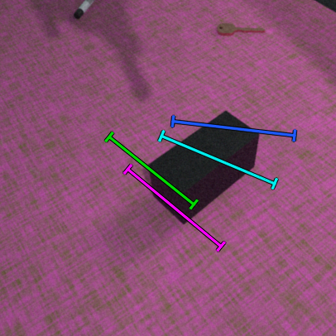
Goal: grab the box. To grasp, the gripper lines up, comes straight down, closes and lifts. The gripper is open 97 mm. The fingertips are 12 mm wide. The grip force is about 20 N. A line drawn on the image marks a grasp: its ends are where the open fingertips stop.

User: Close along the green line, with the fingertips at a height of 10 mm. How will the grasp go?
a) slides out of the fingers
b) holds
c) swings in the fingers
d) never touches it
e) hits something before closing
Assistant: e
